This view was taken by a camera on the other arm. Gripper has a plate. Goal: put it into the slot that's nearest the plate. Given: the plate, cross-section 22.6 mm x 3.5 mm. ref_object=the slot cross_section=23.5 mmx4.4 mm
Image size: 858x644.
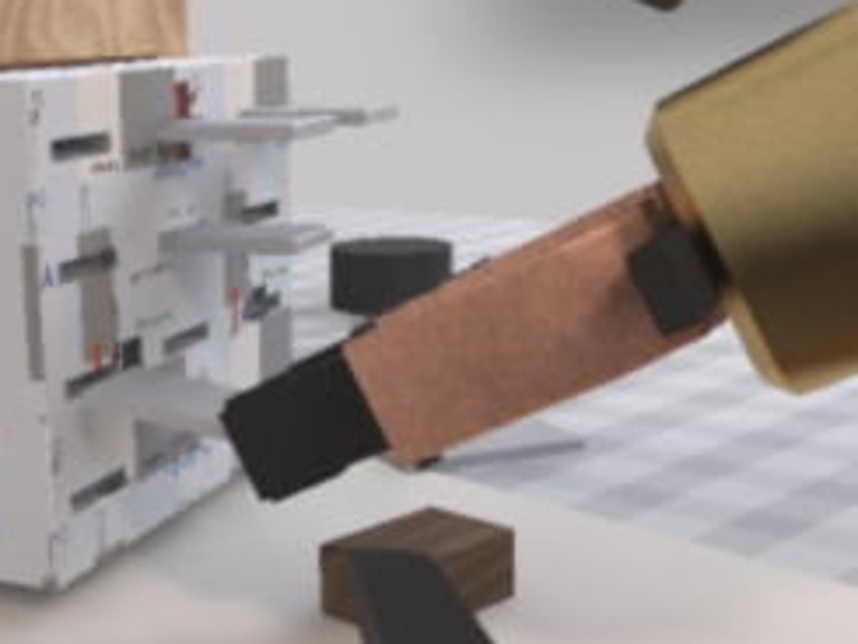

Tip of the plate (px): x=109, y=384
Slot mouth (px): x=94, y=380
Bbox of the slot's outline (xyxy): [64, 357, 122, 403]
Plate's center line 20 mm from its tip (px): x=197, y=405
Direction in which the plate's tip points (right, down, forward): [-0.87, -0.22, 0.44]
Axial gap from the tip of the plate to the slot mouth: 4 mm
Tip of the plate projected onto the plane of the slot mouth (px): x=92, y=383
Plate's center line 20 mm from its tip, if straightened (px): x=197, y=392
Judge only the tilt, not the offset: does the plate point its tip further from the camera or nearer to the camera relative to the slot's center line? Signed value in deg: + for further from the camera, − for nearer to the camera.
-2
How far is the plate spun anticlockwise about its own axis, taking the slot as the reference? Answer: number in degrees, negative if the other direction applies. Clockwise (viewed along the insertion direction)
0
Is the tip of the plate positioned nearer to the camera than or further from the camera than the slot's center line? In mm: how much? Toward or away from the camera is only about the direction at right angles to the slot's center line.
Nearer, 1 mm
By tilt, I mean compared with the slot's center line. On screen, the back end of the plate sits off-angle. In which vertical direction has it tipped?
Down
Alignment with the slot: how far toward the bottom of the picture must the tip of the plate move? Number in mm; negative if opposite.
-1
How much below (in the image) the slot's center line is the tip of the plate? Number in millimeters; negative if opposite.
+1
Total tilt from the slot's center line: 8°
